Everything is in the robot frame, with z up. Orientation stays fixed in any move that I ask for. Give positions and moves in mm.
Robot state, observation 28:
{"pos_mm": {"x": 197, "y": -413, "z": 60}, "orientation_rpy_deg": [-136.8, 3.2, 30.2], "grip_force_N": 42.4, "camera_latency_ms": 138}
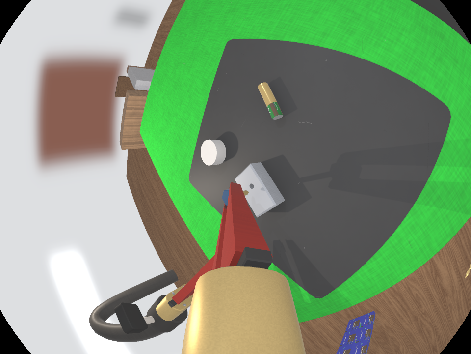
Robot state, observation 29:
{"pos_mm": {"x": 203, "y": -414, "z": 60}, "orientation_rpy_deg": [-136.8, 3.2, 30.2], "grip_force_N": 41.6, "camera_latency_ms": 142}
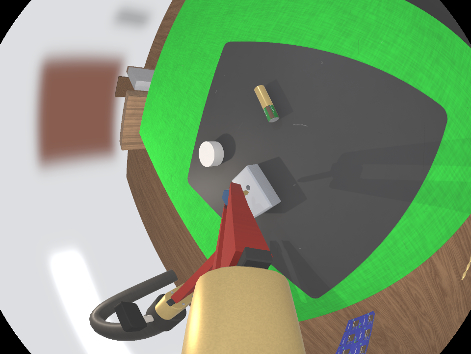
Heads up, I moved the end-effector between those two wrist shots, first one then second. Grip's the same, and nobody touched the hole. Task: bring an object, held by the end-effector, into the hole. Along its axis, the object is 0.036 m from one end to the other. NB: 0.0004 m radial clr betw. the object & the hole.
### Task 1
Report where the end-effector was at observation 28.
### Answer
{"x": 197, "y": -413, "z": 60}
